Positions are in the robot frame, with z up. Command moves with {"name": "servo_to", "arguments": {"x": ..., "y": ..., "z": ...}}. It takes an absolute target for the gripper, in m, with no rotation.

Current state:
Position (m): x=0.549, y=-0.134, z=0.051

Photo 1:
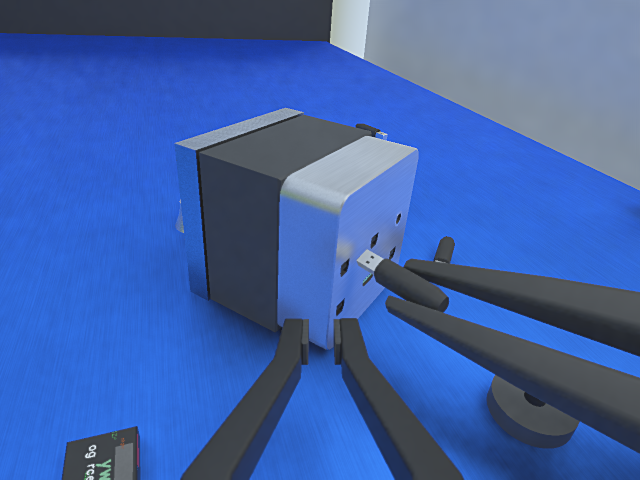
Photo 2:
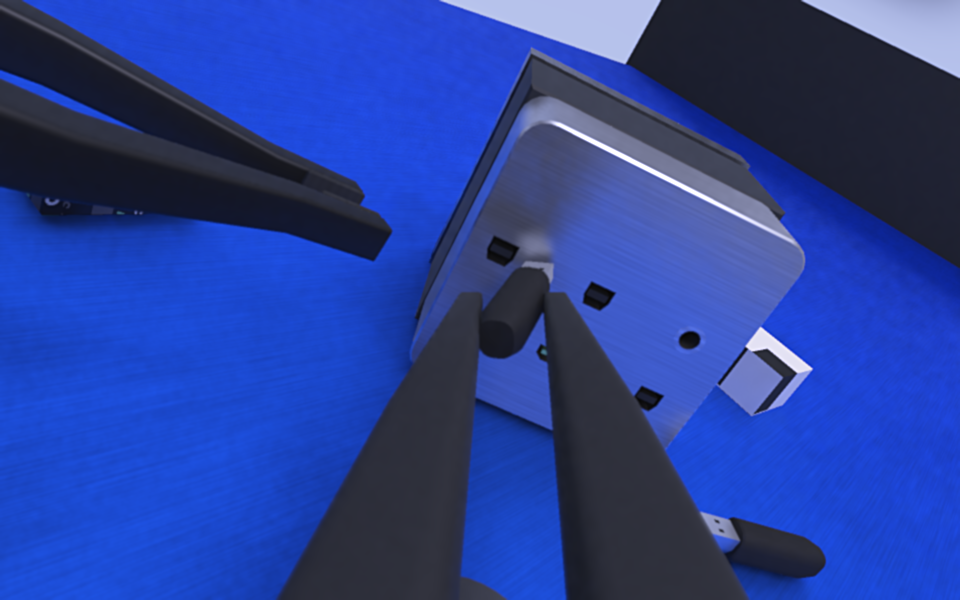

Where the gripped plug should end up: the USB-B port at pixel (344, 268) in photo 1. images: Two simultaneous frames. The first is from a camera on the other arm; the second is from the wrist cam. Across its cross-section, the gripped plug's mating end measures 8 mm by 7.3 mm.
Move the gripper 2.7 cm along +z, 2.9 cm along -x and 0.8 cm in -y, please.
{"name": "servo_to", "arguments": {"x": 0.520, "y": -0.142, "z": 0.078}}
